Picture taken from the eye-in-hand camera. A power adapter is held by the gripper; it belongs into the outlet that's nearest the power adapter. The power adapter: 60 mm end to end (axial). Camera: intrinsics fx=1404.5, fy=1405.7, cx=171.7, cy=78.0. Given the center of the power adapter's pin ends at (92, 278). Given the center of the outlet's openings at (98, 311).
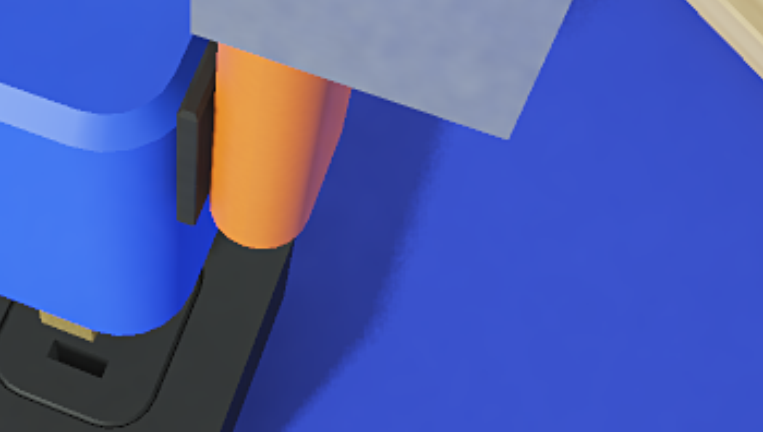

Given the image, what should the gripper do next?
It's lined up and straight, so push it straight in.
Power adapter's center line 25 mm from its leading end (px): (80, 181)
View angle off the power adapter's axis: 22°
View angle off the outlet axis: 20°
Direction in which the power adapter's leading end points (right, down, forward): [0.00, 0.51, 0.86]

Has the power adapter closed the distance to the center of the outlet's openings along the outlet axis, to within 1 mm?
No
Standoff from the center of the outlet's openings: 11.4 mm
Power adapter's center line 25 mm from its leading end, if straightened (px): (80, 184)
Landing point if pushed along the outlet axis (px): (97, 313)
